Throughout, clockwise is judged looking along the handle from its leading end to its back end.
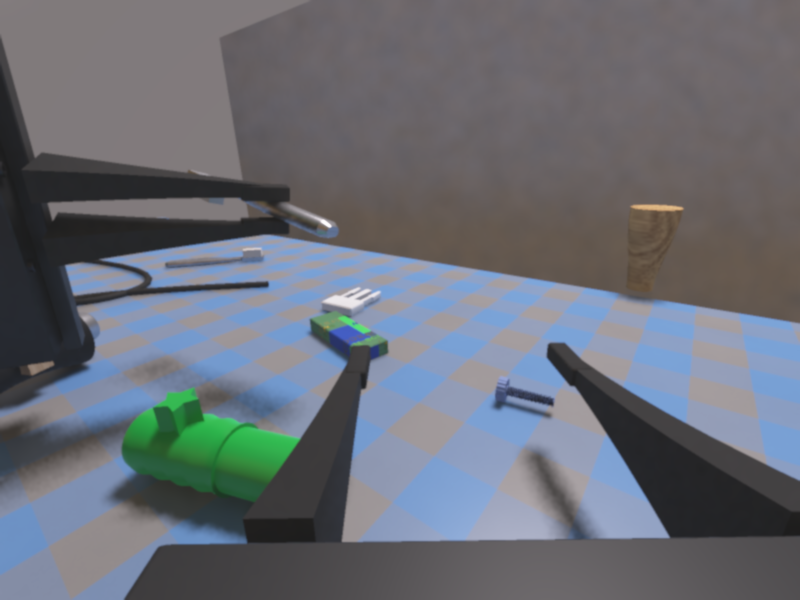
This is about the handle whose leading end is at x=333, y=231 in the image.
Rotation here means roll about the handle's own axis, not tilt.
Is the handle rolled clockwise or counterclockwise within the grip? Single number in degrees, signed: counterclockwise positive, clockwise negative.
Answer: -15
